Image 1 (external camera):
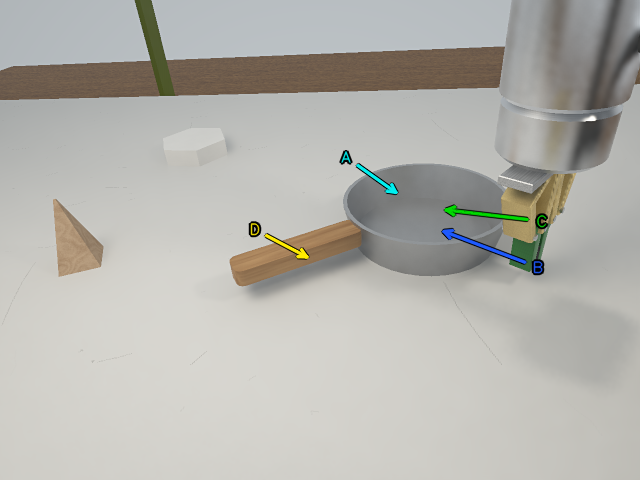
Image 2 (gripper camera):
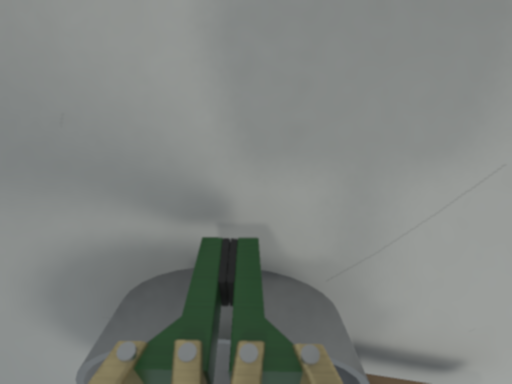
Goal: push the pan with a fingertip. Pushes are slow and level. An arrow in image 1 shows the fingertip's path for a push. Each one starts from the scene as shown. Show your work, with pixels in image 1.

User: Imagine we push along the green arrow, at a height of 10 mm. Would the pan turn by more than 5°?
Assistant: Center of mass: [415, 224]
Path: [527, 219] to [446, 210]
Looking along the push, its line passes 35 mm right of the center of mass.
Pushing on the right turns it counterclockwise.
Answer: Yes.

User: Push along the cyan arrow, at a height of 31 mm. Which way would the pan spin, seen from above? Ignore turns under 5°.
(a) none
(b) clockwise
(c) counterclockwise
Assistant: Center of mass: [415, 224]
Path: [357, 165] to [395, 192]
Looking along the push, its line passes 1 mm right of the center of mass.
That leaves almost no lever to turn it.
Answer: a

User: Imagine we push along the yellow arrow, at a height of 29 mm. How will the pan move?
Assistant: Center of mass: [415, 224]
Path: [266, 235] to [306, 256]
Looking along the push, its line passes 110 mm right of the center of mass.
Pushing on the right turns it counterclockwise.
Answer: It slides, and turns counterclockwise by about 15° (seen from above).
